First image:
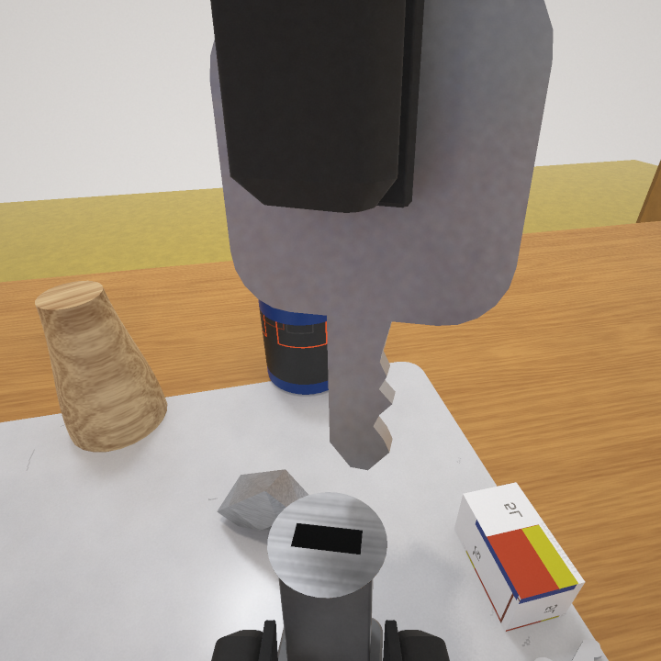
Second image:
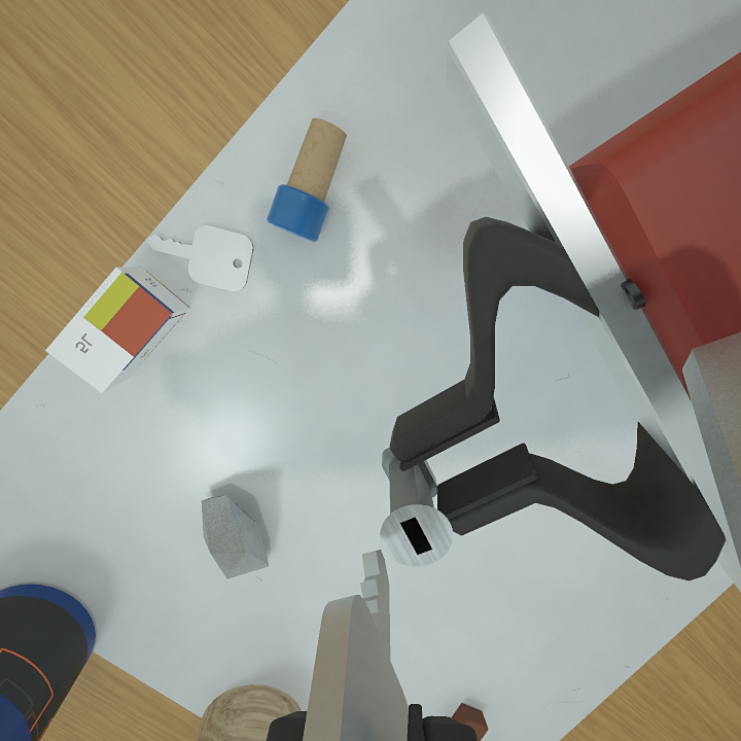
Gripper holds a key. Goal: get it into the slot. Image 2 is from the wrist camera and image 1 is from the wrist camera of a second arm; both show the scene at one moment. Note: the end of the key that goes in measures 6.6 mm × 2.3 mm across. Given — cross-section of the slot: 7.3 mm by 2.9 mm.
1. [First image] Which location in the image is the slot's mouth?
[327, 538]
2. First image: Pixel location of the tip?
[361, 461]
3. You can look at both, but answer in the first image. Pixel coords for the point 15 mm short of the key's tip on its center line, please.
[363, 342]
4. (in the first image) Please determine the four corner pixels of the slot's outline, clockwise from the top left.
[296, 523], [362, 530], [360, 555], [290, 546]
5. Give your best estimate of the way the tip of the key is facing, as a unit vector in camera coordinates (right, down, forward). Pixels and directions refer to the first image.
[0.02, 0.91, 0.42]
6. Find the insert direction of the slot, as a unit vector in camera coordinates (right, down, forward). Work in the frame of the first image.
[0.02, 0.91, 0.42]
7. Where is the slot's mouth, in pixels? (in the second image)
[416, 536]
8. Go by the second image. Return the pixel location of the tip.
[376, 555]
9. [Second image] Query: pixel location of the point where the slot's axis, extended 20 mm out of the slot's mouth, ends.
[426, 632]
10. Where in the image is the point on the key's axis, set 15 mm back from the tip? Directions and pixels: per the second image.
[374, 632]
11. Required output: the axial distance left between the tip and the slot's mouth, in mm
5.3
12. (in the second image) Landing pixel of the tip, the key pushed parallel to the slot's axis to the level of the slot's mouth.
[376, 535]
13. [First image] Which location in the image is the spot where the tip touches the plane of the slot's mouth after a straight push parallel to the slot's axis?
[360, 496]
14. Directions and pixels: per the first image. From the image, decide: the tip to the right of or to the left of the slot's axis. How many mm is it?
3.7 mm right
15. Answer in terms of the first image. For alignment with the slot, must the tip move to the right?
no
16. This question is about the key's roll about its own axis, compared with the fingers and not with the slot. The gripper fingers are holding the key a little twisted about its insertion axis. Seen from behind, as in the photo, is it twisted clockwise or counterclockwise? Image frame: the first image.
Counterclockwise
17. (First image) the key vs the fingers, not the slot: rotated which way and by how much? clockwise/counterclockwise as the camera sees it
counterclockwise, 19°
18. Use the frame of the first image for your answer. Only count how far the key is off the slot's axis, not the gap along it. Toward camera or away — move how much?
5.8 mm toward the camera.
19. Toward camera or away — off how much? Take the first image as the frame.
5.8 mm away from the camera.
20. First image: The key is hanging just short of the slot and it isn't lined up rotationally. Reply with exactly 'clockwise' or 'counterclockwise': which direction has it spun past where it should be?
clockwise
